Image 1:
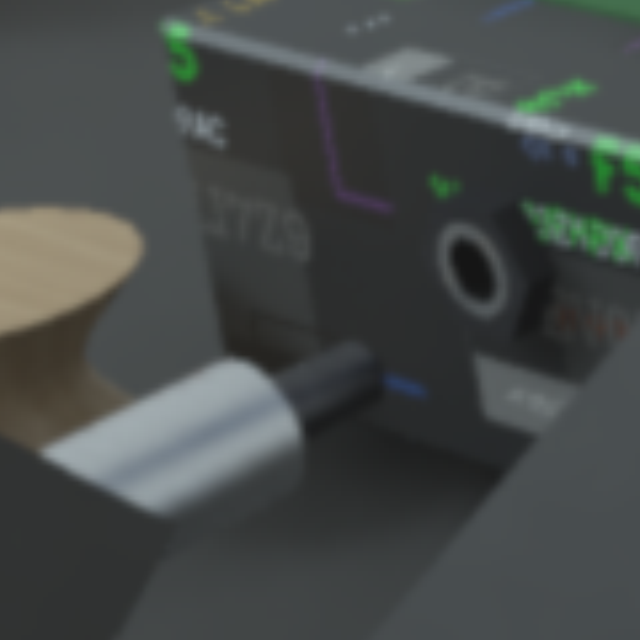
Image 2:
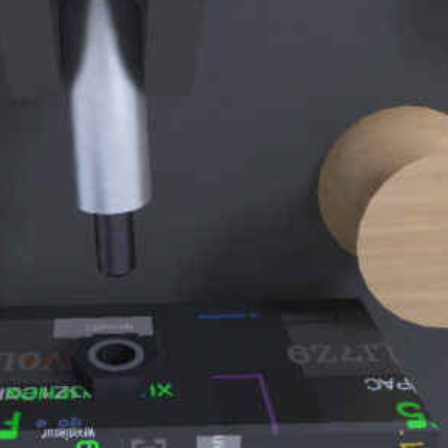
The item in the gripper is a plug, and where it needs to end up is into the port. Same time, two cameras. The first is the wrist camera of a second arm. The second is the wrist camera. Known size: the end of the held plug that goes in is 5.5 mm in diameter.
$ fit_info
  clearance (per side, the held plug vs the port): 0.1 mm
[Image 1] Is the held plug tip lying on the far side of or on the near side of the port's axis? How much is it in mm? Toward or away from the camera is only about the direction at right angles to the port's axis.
far side, 2.3 mm
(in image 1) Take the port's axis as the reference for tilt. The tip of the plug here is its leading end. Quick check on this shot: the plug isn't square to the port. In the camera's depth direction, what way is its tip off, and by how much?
Away from the camera, 2°
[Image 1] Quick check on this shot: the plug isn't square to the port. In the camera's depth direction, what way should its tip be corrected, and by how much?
Toward the camera, 2°
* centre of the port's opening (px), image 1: [473, 269]
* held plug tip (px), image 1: [367, 369]
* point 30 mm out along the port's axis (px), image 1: [145, 426]
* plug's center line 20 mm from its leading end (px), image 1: [152, 480]
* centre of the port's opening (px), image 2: [115, 354]
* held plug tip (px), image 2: [117, 270]
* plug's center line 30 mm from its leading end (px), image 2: [102, 65]
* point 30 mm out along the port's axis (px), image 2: [111, 149]
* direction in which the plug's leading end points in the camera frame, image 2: [0.07, 0.98, 0.21]
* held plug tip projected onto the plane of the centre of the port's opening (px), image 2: [118, 338]
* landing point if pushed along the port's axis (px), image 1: [477, 316]
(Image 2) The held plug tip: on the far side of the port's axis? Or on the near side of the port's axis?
far side
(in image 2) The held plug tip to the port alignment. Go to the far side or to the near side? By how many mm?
near side, 4.1 mm
